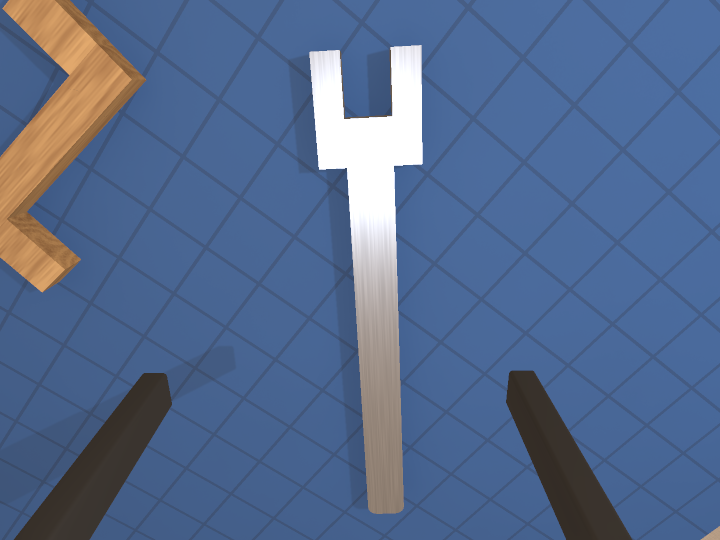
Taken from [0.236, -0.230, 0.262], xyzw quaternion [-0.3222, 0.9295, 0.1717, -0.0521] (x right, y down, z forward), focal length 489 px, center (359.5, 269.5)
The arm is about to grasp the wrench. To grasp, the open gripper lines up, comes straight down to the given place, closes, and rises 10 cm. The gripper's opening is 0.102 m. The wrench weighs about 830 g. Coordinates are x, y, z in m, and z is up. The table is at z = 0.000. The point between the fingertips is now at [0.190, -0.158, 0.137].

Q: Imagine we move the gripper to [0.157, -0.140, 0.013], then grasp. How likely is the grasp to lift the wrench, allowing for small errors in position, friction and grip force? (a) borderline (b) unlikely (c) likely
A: a

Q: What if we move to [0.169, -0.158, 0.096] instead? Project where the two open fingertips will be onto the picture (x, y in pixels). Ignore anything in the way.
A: [254, 357] and [517, 355]

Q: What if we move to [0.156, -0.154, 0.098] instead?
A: [275, 384] and [535, 382]

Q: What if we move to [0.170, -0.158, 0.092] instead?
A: [255, 350] and [512, 347]

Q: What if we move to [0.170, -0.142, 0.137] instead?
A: [198, 456] and [517, 455]
